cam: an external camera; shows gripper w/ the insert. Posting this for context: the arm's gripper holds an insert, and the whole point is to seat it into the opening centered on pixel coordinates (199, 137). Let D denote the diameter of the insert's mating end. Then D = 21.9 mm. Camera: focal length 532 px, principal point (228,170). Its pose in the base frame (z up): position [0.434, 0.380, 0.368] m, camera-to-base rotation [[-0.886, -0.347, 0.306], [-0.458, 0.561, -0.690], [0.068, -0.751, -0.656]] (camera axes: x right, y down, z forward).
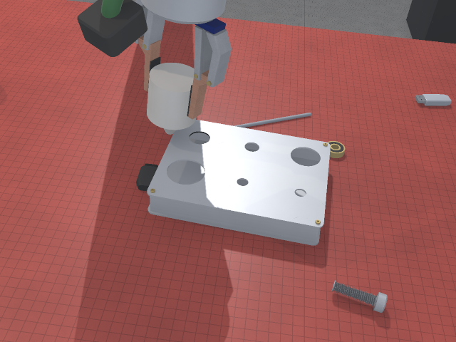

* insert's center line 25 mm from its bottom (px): (171,113)
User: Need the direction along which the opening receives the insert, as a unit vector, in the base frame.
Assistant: [0.00, 0.00, -1.00]
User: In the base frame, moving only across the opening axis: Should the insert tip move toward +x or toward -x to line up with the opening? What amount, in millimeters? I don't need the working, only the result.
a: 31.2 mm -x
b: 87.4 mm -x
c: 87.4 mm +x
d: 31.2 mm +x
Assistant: a
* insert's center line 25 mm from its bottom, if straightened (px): (169,112)
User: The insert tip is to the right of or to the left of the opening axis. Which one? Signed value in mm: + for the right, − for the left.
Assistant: -31.4
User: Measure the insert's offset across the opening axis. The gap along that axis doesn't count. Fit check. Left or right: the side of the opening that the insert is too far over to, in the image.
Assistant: Left
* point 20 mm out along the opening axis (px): (200,122)
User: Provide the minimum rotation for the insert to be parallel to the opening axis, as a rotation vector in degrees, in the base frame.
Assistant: [-1, 5, 0]
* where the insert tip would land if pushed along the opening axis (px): (169,132)
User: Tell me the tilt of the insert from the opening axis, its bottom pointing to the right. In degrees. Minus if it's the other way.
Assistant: -5
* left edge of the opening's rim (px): (189,137)
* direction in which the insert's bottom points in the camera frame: [-0.16, 0.72, 0.67]
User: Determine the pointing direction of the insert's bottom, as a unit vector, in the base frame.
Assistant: [0.09, 0.02, -1.00]
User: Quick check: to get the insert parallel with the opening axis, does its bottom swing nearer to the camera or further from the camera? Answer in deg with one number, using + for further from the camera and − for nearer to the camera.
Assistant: -2
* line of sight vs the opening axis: 52°
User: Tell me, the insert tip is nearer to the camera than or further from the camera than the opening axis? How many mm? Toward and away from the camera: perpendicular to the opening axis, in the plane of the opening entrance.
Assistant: 8.1 mm further
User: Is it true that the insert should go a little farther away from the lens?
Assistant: No
